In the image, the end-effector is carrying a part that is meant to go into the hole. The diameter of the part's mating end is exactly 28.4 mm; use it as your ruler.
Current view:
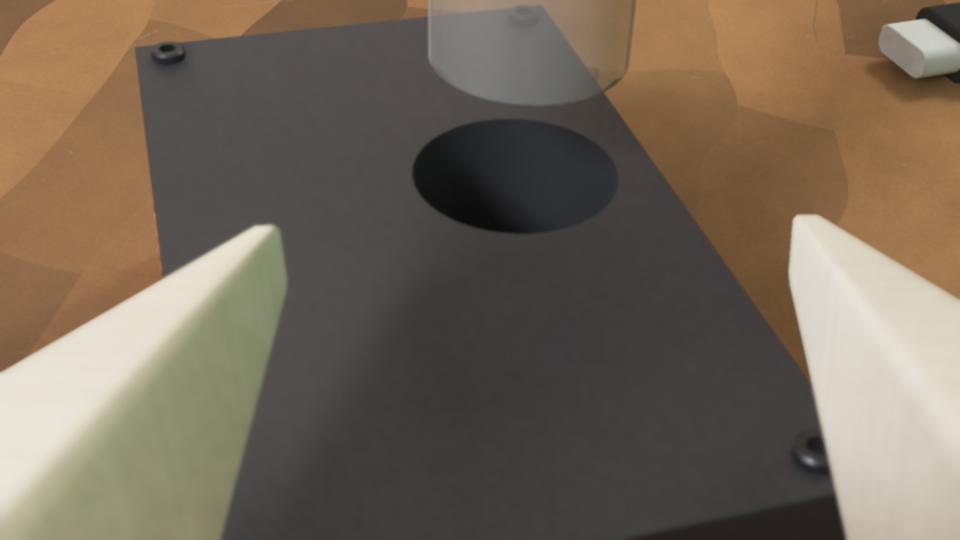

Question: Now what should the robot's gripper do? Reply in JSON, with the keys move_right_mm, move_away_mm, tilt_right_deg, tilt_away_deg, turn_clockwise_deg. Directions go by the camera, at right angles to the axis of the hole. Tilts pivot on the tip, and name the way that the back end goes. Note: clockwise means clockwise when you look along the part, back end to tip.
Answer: {"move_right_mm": -1.0, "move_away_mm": 0.9, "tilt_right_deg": 0, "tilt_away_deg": 0, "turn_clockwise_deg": 0}

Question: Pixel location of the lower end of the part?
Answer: (528, 60)

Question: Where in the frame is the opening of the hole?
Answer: (515, 172)

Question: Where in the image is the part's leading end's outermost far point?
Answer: (530, 19)

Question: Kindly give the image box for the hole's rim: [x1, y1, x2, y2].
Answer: [412, 119, 618, 233]

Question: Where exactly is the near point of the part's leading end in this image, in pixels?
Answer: (526, 106)

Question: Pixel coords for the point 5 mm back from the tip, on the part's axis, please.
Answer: (530, 28)

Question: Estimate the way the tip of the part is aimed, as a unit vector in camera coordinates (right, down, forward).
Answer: [-0.03, 0.79, 0.62]

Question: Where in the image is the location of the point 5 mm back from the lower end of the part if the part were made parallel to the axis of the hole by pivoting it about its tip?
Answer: (530, 28)

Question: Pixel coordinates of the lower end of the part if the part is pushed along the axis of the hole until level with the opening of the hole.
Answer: (521, 176)
